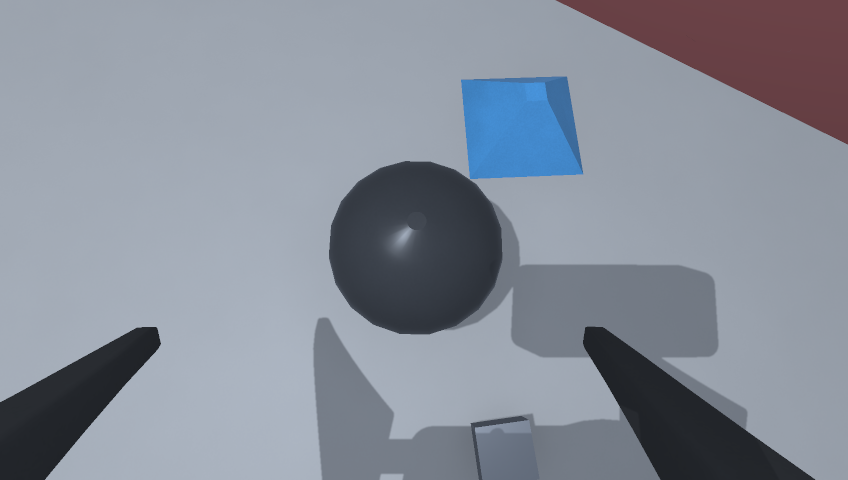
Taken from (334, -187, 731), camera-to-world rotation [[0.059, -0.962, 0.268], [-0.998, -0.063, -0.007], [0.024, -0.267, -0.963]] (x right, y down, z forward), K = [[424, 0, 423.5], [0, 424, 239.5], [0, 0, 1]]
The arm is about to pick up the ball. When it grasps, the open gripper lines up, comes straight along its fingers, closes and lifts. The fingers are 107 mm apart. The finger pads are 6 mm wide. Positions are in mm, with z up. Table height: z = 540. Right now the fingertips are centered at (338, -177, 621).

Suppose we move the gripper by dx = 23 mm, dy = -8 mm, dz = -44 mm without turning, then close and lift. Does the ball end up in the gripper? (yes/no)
yes

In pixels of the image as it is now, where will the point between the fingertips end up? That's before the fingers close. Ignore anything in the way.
(412, 278)

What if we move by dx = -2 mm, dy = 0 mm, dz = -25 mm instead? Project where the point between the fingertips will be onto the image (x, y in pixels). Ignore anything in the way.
(380, 347)
